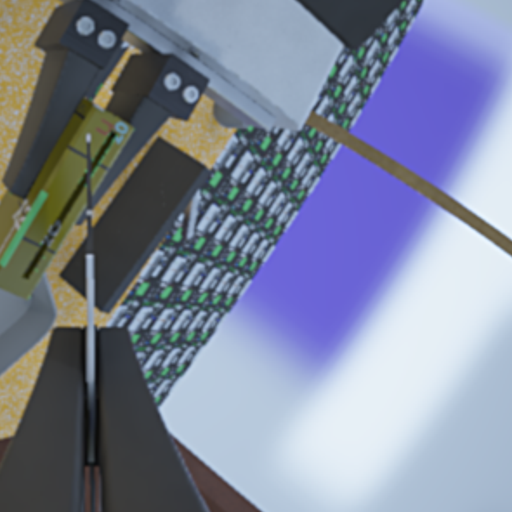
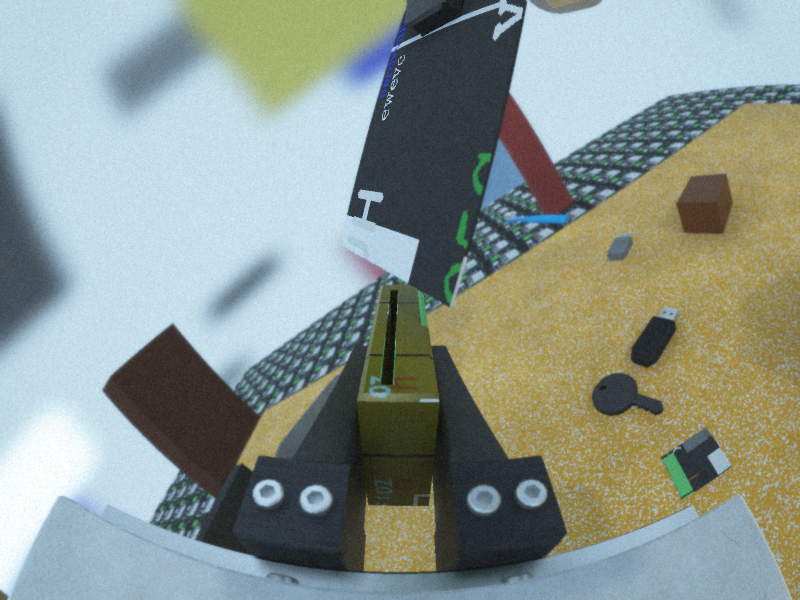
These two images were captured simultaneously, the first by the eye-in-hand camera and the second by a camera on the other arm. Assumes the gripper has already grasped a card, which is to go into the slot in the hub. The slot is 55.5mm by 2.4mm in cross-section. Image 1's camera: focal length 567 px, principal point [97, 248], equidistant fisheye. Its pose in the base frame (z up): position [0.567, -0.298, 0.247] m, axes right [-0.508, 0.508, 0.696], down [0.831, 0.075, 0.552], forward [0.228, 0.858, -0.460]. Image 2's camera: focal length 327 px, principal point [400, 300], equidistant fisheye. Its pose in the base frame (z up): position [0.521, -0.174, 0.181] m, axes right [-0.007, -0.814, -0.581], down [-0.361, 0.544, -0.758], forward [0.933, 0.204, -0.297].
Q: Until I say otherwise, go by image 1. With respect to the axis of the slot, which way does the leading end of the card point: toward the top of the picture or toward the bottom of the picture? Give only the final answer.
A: down

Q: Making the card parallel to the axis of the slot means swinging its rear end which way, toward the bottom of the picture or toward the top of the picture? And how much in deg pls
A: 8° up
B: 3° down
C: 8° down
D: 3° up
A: B

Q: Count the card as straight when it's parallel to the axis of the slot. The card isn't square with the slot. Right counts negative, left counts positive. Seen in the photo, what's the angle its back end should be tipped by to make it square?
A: -15°

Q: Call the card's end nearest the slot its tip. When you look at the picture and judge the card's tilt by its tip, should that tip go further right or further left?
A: The tip should go further left.

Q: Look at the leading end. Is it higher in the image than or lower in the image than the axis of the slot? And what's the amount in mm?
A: lower, 0.3 mm

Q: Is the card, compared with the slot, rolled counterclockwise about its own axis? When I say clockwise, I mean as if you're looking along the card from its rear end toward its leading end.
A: yes

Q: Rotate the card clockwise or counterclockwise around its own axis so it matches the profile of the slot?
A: clockwise
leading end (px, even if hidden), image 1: [89, 226]
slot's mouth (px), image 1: [68, 207]
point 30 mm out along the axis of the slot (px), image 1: [93, 245]
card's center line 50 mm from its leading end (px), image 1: [90, 307]
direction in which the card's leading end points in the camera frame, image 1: [-0.02, -0.38, 0.93]
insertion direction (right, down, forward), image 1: [-0.27, -0.41, 0.87]
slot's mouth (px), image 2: [391, 323]
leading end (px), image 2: [381, 268]
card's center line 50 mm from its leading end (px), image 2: [430, 80]
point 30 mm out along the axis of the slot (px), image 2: [390, 211]
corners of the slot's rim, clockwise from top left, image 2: [390, 289], [397, 289], [392, 384], [380, 384]
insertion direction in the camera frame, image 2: [0.00, 0.93, 0.36]
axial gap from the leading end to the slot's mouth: 16.0 mm
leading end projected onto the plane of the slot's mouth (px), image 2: [382, 325]
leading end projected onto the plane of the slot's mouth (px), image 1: [76, 207]

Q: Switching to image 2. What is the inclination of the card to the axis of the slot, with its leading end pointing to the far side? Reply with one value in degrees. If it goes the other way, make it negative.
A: -5

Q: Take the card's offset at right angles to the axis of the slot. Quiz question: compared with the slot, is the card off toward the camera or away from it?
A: Toward it
